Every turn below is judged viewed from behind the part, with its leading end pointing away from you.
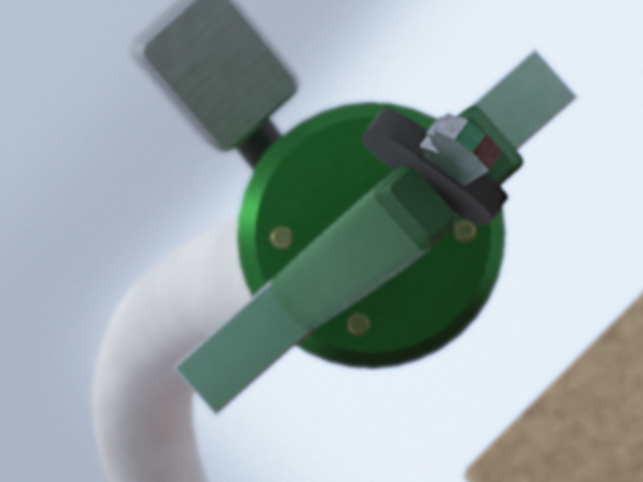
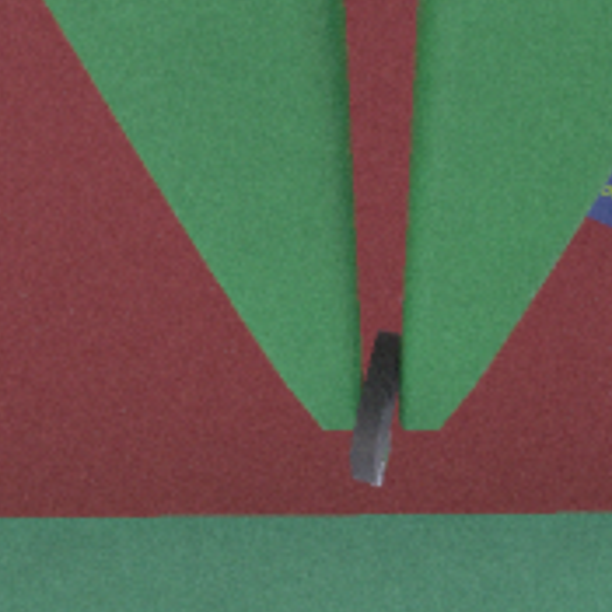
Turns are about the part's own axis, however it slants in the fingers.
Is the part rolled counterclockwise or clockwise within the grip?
clockwise
